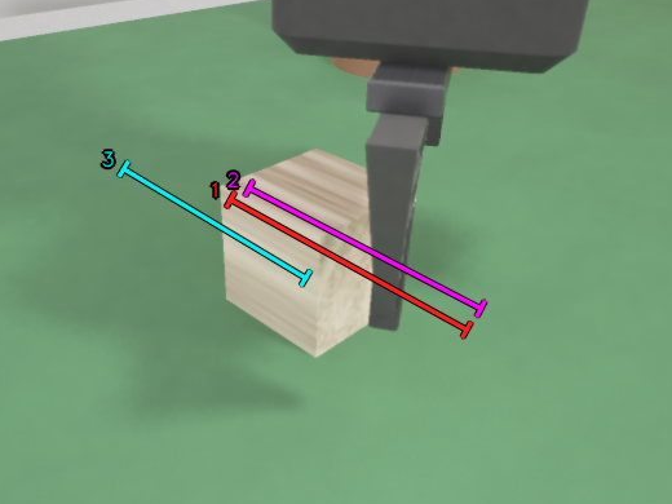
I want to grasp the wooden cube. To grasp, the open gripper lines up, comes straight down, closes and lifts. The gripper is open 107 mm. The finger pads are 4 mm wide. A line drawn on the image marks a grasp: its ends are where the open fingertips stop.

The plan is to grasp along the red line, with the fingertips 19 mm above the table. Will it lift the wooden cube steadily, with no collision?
Yes.
